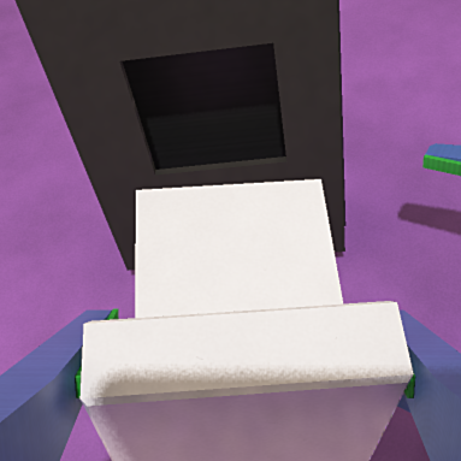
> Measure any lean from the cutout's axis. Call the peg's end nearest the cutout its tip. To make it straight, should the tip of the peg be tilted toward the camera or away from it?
The tip should be tilted 7° away from the camera.
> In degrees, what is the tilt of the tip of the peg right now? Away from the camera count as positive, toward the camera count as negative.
-7°
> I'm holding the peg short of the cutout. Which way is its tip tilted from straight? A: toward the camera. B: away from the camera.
A
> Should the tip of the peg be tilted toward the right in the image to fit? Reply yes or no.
yes
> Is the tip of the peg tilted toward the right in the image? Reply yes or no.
no
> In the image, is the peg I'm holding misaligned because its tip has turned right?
No
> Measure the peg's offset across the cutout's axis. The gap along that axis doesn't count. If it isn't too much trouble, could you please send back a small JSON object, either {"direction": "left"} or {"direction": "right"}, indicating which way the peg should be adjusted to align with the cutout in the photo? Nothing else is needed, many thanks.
{"direction": "left"}
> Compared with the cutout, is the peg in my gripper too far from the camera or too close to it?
It's too close to the camera.
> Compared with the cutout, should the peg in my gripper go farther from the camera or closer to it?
It should go farther from the camera.
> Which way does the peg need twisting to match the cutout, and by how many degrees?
Counterclockwise, 8°
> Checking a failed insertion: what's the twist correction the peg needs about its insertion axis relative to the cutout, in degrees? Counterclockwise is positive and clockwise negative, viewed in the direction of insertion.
8°
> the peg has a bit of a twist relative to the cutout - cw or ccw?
cw
